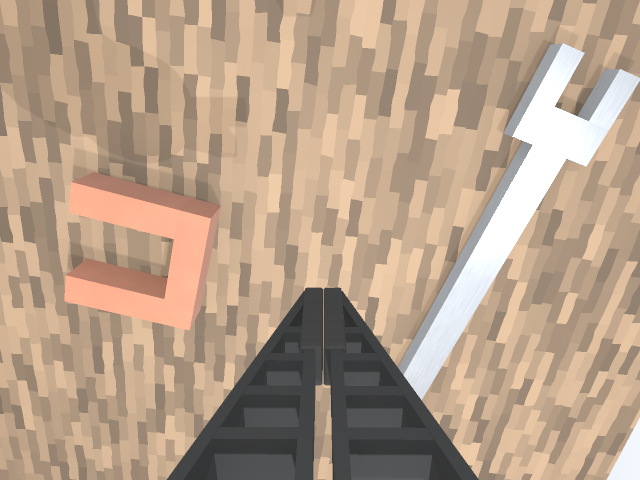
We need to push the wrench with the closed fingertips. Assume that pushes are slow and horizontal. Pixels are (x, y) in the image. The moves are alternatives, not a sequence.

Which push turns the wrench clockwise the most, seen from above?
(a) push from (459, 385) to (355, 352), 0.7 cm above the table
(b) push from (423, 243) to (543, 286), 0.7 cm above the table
(a)

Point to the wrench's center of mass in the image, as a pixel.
(485, 251)

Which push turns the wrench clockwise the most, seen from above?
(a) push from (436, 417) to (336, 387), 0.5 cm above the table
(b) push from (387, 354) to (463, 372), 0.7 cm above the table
(a)

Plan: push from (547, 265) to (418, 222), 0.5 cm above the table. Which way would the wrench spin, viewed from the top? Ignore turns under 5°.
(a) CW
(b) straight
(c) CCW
c

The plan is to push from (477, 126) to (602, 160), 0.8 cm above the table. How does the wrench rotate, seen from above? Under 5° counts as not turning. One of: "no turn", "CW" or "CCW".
CW

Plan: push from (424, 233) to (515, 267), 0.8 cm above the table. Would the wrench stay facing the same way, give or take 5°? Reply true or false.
false

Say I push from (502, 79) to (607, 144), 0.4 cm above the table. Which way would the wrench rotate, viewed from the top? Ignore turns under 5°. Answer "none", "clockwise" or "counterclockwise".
clockwise

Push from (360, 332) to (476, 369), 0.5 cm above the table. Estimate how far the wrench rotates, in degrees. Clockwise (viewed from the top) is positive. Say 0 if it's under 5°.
-22

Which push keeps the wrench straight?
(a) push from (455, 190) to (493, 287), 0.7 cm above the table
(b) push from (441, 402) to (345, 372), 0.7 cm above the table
(a)

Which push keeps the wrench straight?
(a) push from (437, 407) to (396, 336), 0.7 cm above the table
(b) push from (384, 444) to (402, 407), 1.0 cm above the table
(b)
